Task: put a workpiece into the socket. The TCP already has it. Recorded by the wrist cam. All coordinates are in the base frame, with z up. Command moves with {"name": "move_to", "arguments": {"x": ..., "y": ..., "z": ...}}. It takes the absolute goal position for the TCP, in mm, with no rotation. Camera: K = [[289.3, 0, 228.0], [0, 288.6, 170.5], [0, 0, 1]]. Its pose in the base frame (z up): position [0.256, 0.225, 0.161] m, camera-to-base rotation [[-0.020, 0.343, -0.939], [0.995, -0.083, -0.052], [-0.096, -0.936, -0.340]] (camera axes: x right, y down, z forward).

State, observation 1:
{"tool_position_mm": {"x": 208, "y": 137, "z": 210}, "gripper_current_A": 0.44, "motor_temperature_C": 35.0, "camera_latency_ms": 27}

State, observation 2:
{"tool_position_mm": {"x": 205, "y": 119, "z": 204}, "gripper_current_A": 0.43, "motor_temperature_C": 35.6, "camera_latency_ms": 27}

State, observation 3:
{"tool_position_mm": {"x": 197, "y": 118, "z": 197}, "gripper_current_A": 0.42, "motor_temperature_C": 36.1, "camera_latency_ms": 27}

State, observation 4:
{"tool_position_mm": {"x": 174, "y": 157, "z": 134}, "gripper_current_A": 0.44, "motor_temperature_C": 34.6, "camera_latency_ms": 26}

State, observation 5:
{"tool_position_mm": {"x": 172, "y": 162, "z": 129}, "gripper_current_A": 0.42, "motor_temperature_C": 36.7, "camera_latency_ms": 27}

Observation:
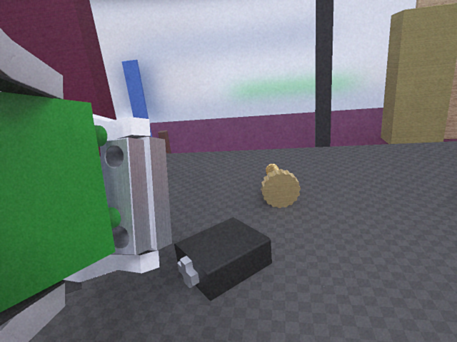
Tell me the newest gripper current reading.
0.42 A

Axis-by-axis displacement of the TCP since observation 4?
{"x": -2, "y": 5, "z": -5}

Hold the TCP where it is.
{"name": "move_to", "arguments": {"x": 172, "y": 162, "z": 129}}
